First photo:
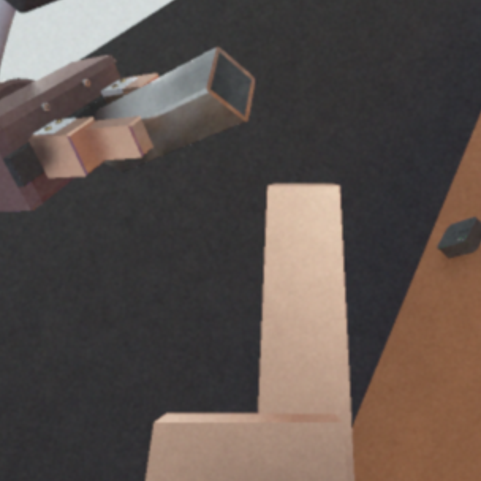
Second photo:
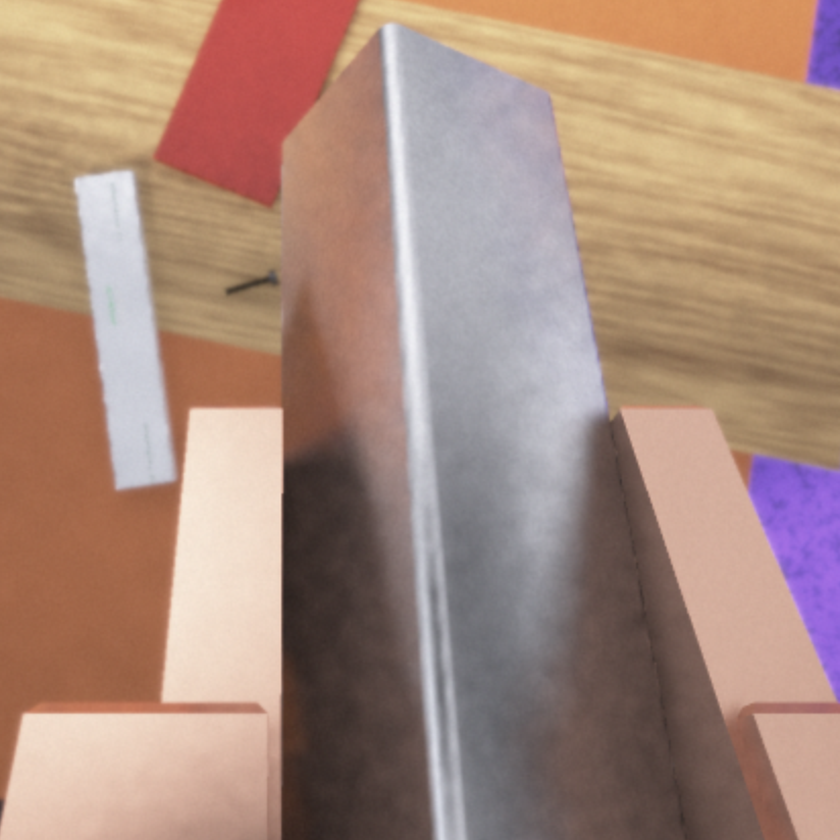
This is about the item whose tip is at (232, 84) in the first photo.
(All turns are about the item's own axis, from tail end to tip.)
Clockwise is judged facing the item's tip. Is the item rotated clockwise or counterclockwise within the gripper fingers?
counterclockwise

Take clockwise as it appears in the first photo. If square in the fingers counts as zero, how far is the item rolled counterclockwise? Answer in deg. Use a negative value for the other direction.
28

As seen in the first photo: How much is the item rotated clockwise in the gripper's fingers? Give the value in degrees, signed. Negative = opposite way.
-28

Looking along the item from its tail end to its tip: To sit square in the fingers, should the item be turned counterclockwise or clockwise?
counterclockwise
